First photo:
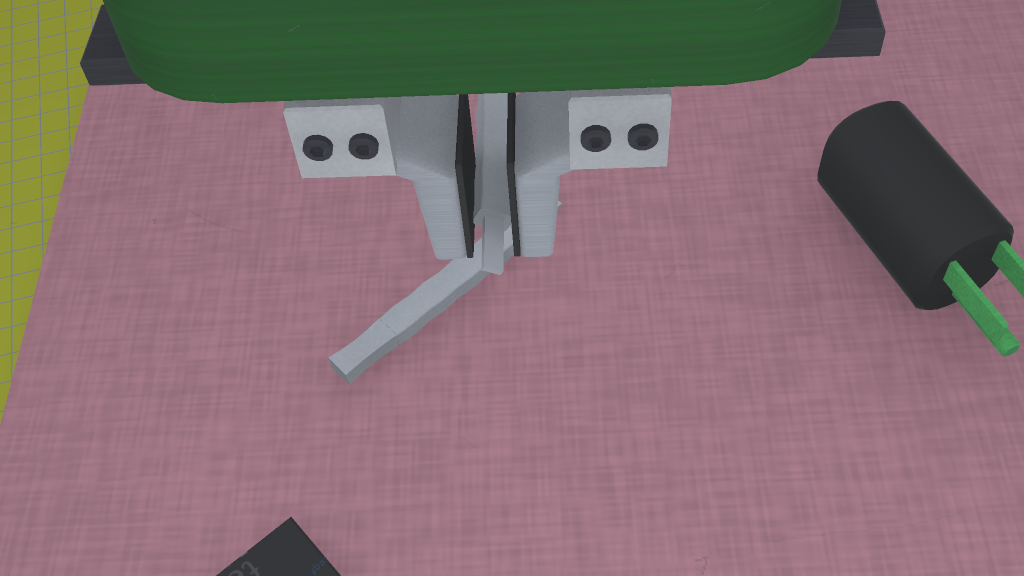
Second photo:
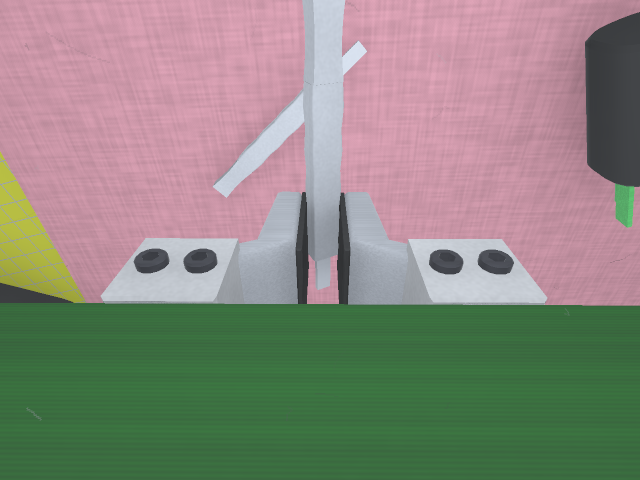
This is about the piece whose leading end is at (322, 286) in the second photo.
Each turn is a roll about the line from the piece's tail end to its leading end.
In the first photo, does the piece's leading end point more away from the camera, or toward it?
Toward
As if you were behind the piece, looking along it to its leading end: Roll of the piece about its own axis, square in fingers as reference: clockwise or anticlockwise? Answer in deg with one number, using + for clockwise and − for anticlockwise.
-27
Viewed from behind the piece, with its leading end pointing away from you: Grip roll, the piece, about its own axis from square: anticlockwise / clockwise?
Anticlockwise
